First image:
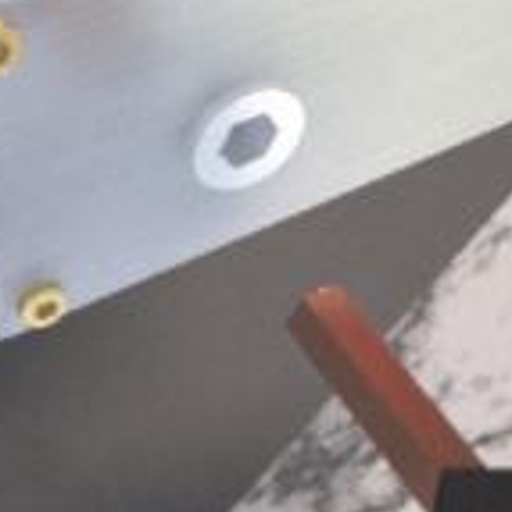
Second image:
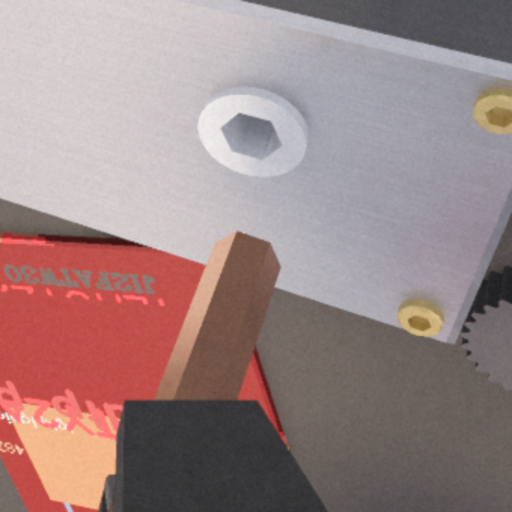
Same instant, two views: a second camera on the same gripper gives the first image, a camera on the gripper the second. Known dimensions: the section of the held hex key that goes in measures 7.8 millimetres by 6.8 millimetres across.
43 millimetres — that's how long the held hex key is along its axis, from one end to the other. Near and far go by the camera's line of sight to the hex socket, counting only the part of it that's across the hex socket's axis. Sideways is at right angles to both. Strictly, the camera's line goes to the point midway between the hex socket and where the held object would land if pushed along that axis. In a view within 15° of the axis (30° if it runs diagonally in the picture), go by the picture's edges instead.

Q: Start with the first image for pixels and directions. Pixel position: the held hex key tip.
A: (315, 309)
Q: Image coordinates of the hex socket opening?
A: (249, 141)
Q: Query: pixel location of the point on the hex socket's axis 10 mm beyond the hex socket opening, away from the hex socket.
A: (295, 197)
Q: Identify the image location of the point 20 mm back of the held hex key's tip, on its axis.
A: (431, 457)
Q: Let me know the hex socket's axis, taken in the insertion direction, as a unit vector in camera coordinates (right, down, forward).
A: [-0.46, -0.58, 0.67]
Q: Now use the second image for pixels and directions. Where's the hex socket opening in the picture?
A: (250, 136)
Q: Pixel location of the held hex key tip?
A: (248, 252)
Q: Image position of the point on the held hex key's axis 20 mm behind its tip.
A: (200, 386)
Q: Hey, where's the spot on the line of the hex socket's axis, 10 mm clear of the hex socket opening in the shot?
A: (231, 186)
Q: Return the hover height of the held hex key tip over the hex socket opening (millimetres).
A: 22 mm
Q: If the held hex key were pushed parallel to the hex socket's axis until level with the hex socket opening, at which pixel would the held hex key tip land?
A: (291, 132)
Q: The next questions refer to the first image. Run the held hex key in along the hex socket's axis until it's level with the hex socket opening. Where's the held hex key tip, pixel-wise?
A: (212, 173)
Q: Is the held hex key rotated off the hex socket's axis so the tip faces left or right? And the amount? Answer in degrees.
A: Left, 1 degree
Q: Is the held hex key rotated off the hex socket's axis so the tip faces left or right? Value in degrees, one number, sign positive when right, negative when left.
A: -1
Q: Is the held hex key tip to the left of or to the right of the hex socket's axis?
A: Left
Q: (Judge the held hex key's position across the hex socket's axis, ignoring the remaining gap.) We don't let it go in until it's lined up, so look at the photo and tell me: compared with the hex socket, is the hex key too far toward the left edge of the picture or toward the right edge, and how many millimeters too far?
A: Toward the left edge, 6 mm
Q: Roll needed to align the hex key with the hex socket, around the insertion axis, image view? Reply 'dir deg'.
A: ccw 3
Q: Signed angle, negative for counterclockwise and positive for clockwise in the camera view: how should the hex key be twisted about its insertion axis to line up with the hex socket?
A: -3°
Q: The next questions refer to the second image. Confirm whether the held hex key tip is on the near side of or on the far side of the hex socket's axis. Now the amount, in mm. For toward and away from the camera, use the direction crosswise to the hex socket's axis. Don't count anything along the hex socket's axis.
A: Near side, 3 mm
